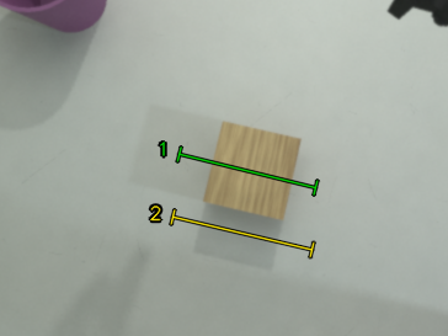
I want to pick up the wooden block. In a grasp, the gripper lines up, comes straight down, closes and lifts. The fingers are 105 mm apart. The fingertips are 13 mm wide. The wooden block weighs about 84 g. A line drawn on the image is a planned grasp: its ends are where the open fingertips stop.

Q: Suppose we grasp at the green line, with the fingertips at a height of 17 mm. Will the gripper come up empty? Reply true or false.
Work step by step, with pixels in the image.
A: Open fingertips: (179, 154) and (315, 187)
Way in: clear.
The fingers overlap it by 24 mm from their tips.
Width at the pads: 57 mm
Once gripped, the pads press on it head-on.
Weight: about 84 g
Center of mass: (253, 171), 0 mm horizontally from the middle of where it's gripped
The pads can hold that.
Answer: false
